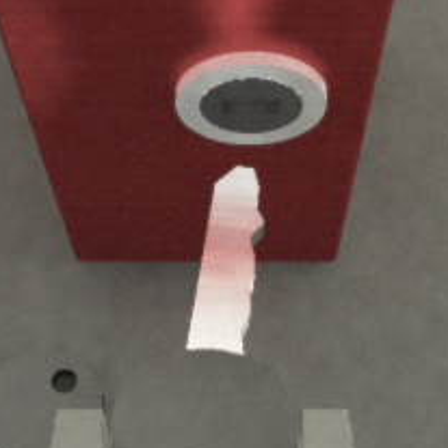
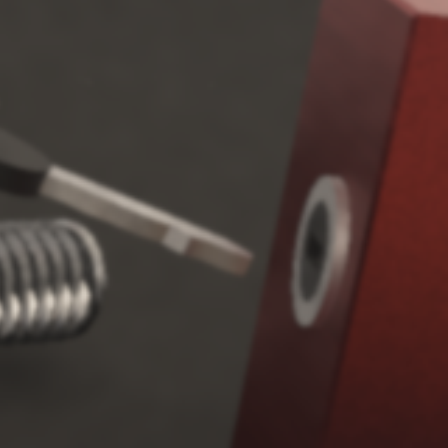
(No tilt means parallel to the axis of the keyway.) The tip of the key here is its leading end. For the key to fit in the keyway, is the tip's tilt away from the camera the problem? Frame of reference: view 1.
Yes

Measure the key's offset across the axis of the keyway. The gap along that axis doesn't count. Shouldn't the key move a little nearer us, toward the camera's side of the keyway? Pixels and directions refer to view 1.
Yes

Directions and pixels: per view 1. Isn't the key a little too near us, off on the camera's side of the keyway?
No

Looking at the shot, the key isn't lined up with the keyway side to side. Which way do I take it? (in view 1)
Right

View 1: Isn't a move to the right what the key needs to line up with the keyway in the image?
Yes

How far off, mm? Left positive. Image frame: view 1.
1 mm

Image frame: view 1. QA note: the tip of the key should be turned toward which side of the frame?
Left

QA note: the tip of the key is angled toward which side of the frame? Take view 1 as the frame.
Right

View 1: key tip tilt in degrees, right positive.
7
